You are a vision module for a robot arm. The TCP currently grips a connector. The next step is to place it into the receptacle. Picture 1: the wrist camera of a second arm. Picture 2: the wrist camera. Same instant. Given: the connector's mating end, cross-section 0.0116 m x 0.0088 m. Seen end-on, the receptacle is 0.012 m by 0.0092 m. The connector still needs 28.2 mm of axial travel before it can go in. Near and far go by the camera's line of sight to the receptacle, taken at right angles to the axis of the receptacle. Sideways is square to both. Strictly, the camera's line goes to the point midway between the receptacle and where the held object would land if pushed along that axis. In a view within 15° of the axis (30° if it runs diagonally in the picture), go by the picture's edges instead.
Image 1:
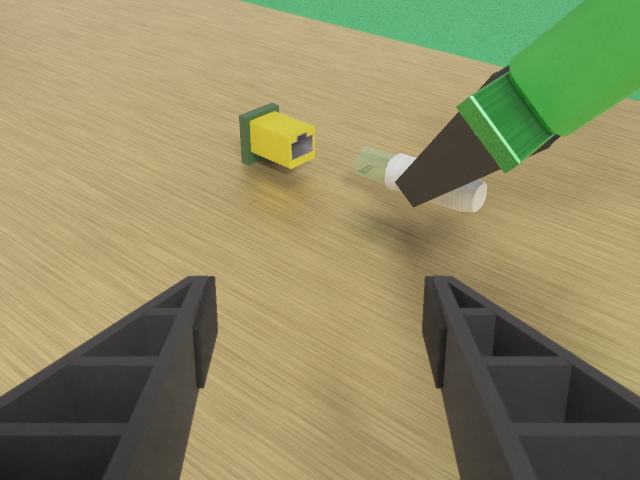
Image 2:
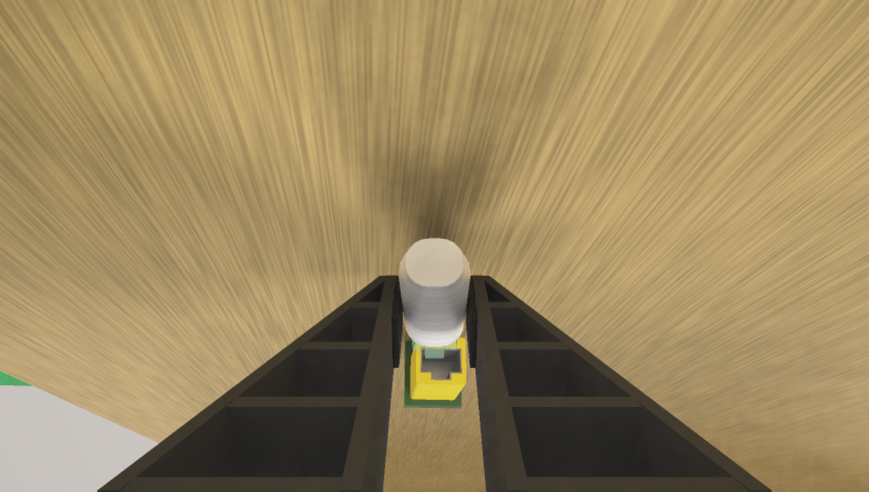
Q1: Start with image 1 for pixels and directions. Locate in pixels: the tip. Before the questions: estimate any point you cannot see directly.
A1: (361, 160)

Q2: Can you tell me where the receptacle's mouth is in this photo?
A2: (302, 147)

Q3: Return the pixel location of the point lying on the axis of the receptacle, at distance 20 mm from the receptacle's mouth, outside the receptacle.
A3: (337, 161)

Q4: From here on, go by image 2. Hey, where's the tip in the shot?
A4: (434, 338)

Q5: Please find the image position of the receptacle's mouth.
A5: (441, 360)

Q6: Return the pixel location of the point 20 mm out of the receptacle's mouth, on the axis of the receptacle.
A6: (449, 342)

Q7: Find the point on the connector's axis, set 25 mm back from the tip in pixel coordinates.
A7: (434, 307)

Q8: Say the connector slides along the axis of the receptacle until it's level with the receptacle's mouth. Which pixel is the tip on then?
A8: (424, 364)

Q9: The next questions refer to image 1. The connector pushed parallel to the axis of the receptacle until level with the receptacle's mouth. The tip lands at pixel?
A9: (310, 140)

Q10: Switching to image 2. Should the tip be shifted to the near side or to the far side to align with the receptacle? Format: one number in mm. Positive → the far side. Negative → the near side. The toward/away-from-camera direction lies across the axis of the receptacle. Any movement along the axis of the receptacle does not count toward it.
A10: 3.3

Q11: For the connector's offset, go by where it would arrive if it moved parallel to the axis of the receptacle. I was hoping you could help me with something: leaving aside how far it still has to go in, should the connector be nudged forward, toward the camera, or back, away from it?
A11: back

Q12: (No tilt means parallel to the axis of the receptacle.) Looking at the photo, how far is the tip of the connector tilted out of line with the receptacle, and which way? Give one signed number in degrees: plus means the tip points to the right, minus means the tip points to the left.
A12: 6°

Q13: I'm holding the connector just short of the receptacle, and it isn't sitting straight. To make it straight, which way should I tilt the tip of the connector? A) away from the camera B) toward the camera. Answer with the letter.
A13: B

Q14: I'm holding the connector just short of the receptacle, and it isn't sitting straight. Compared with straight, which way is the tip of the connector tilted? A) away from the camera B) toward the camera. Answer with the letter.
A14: A

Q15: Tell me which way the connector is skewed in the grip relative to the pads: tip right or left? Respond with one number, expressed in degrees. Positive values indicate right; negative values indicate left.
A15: 0
